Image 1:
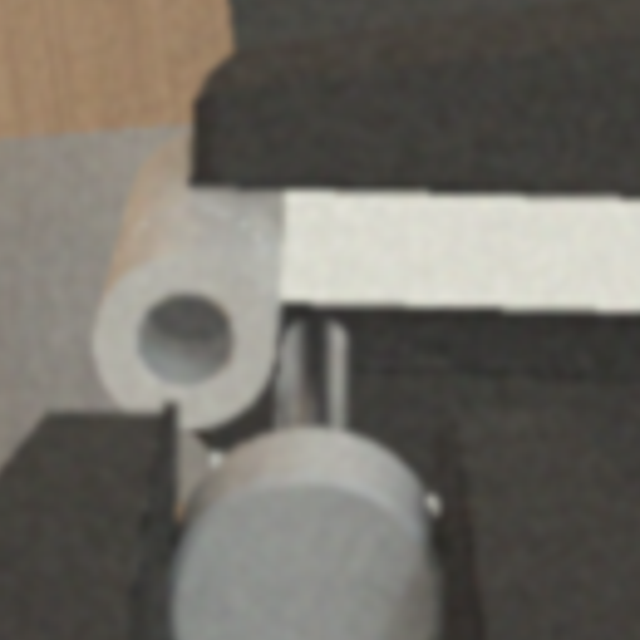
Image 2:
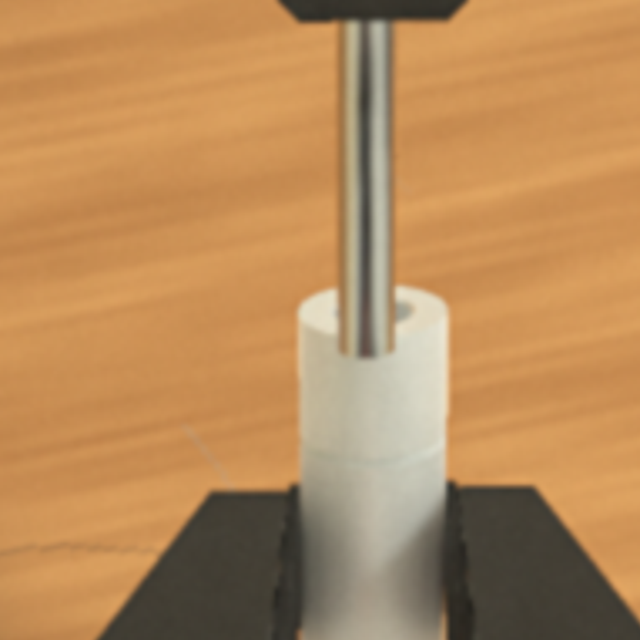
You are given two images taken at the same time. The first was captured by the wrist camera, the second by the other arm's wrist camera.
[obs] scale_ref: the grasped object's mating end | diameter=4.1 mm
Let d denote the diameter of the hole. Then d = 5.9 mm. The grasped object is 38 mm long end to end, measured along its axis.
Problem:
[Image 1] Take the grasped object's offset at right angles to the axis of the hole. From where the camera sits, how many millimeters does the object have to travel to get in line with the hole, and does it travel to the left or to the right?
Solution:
7.9 mm, to the left
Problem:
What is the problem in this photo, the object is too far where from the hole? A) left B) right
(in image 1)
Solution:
B
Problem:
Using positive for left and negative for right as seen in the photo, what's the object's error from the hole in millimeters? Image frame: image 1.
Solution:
-7.9 mm
